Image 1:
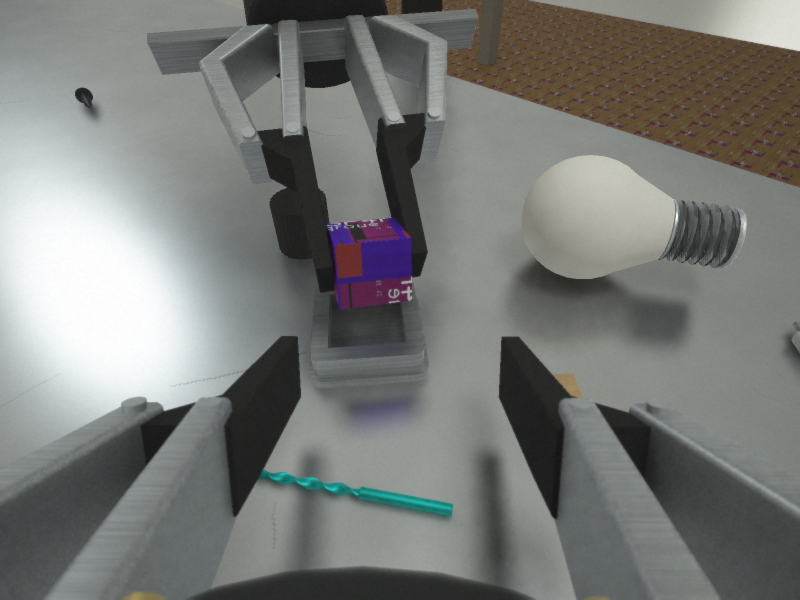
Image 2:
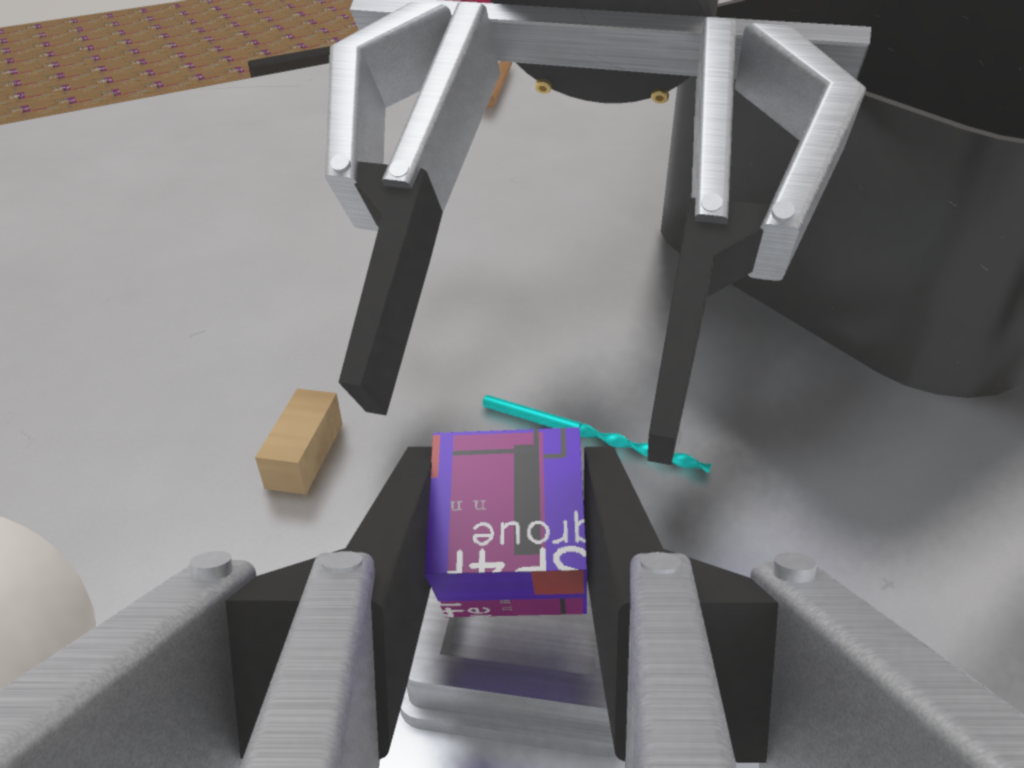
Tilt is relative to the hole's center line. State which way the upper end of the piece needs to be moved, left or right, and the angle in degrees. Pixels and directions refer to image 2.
Right, 3.7 degrees
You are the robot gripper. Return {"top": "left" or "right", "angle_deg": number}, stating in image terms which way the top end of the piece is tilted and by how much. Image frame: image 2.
{"top": "left", "angle_deg": 3.7}
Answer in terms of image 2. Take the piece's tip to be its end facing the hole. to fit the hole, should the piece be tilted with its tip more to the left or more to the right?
left
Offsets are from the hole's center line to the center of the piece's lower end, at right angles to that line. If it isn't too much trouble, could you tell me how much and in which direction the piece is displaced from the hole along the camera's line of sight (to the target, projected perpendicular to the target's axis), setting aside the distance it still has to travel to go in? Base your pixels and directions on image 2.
1 mm away from the camera
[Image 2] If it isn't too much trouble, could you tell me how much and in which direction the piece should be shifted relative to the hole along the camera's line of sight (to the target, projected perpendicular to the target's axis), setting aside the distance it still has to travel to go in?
1 mm toward the camera
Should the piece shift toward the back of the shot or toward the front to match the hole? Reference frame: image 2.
Toward the front
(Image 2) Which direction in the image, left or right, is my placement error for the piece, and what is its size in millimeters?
Left, 2 mm
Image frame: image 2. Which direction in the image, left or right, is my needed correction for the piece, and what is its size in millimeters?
Right, 2 mm
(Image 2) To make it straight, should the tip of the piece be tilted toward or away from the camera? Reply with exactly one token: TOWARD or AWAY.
TOWARD
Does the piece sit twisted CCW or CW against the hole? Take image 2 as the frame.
It sits twisted 8.4° CCW.
